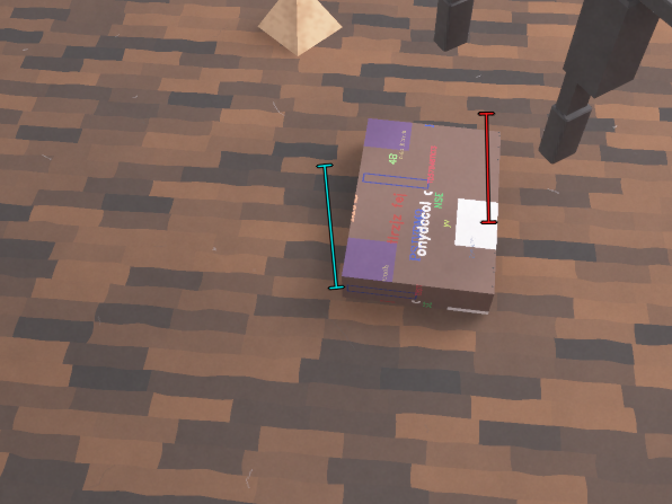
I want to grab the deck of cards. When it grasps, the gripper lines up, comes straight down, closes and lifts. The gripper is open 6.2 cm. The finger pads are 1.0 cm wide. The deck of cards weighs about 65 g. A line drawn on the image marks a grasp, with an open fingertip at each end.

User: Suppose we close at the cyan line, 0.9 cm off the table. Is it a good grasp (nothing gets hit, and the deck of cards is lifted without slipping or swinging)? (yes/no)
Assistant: no
